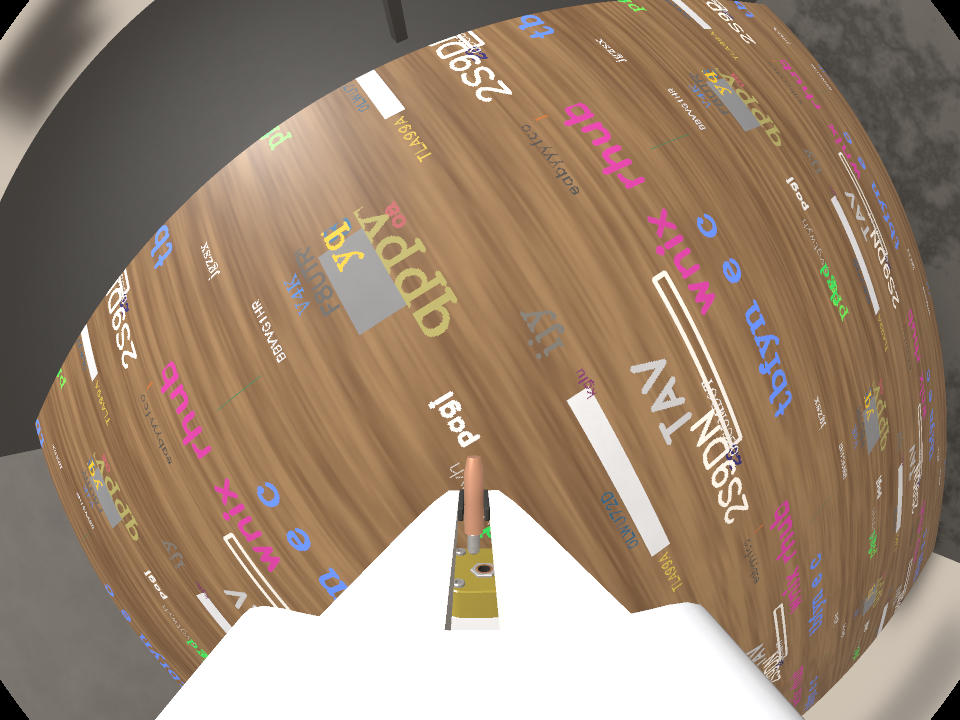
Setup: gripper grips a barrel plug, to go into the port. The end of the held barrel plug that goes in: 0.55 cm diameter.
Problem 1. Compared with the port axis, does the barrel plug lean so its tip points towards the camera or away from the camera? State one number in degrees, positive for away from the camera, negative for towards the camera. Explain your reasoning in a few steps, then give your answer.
If it were straight, the barrel plug would be seen about 59° from end-on
It's seen about 62° from end-on
Its rear end leans 62 - 59 = 3° away from the camera, so its tip points towards the camera
=> -3

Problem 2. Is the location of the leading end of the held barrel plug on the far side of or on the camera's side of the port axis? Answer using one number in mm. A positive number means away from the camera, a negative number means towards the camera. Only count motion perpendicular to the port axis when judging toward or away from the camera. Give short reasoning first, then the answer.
Tip at (473, 552), port at (484, 568)
Gap along the axis ≈ 7.9 mm
Pushed straight in, it lands at (473, 566)
Its miss has a component of 2.4 px away from the camera
Scale that way ≈ 1.11 px/mm
Offset = 2.4 / 1.11 = 2.2 mm
=> +2.2

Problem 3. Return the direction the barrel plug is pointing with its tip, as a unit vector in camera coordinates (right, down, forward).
[-0.01, 1.00, -0.05]

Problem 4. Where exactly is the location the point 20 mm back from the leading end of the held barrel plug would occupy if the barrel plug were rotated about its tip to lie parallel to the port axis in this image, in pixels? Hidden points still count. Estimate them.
(473, 514)
